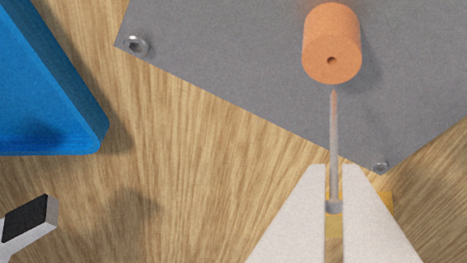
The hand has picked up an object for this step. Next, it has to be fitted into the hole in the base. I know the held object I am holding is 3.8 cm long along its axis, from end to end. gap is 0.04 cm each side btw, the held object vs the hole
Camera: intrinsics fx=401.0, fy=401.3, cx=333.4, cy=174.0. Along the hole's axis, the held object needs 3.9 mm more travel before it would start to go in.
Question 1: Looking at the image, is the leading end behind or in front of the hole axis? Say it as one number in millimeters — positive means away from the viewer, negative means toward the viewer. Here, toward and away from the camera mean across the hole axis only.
6.1
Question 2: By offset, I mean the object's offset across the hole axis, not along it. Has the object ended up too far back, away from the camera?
Yes
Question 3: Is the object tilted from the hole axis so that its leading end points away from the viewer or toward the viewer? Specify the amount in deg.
Away, 4.1°
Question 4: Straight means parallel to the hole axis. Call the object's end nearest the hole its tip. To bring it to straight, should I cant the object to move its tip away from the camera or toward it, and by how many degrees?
Tip toward the camera, 4.1°
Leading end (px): (333, 89)
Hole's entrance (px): (331, 60)
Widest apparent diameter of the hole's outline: 10 px
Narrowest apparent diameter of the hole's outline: 8 px
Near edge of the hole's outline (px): (331, 56)
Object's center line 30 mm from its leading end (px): (333, 176)
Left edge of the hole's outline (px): (326, 60)
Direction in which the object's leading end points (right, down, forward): [0.00, -0.75, 0.66]
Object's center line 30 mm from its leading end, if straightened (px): (333, 182)
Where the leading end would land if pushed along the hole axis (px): (333, 79)
